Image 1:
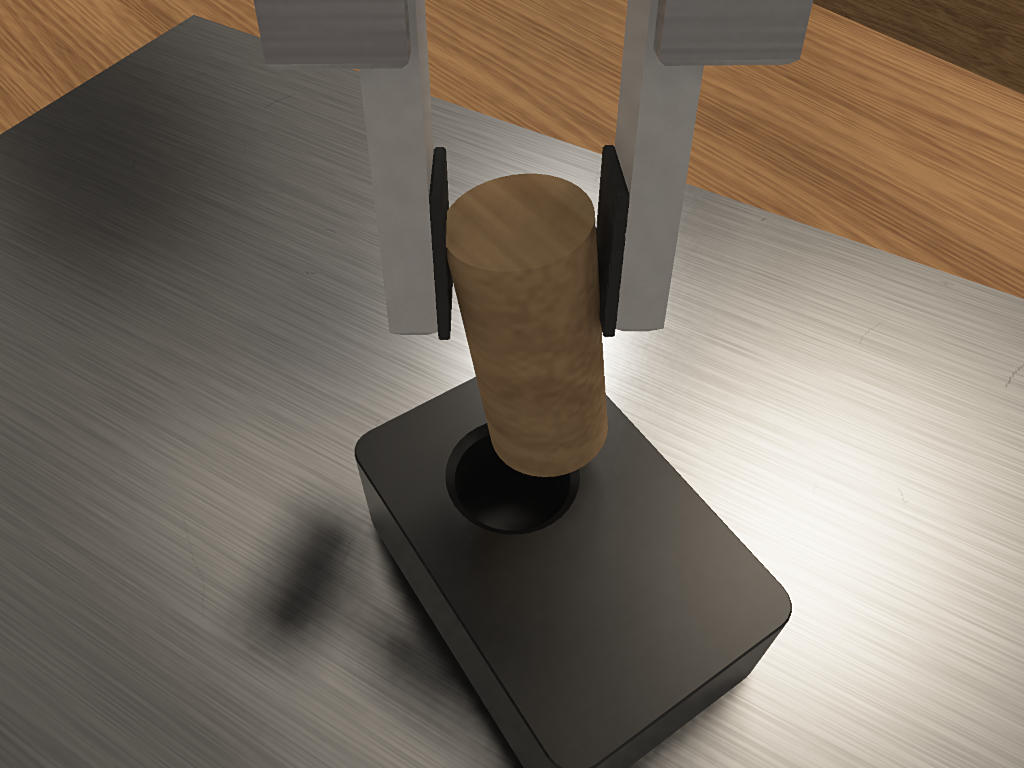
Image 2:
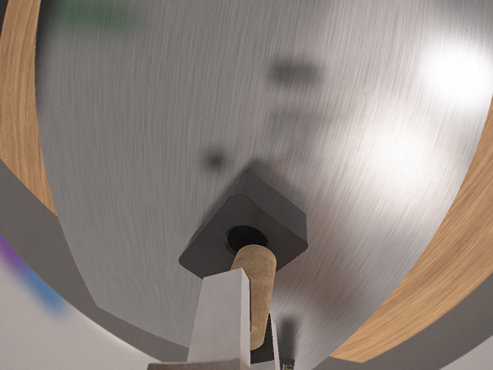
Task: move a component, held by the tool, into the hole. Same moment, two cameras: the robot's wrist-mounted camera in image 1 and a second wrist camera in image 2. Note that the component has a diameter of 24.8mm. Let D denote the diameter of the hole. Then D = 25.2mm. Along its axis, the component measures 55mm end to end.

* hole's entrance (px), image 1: (512, 473)
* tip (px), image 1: (548, 427)
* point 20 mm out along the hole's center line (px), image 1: (513, 420)
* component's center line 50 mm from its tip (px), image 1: (521, 243)
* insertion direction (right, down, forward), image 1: [0.00, 0.62, 0.78]
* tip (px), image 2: (255, 261)
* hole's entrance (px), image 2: (246, 243)
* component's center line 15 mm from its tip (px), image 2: (251, 277)
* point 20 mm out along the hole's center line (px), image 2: (239, 266)
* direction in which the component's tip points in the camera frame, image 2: [0.19, -0.30, 0.93]
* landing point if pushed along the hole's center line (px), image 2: (258, 251)
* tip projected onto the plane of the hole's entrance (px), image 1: (546, 452)
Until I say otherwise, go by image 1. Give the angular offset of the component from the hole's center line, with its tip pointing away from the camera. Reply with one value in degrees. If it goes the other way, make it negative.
-2.4
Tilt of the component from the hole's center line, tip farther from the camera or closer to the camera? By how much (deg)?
closer, 2.4°
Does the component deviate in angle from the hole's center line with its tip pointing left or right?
right
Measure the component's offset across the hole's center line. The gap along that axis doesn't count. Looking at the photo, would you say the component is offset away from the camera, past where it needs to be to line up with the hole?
Yes
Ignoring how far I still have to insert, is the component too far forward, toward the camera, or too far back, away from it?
It's too far back.
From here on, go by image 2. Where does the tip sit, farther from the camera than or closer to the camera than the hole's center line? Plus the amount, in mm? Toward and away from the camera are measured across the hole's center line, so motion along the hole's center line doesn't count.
farther, 3.7 mm
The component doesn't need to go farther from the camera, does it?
No, it doesn't.
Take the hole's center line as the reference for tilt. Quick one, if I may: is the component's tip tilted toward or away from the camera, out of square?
Away
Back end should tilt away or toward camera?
away
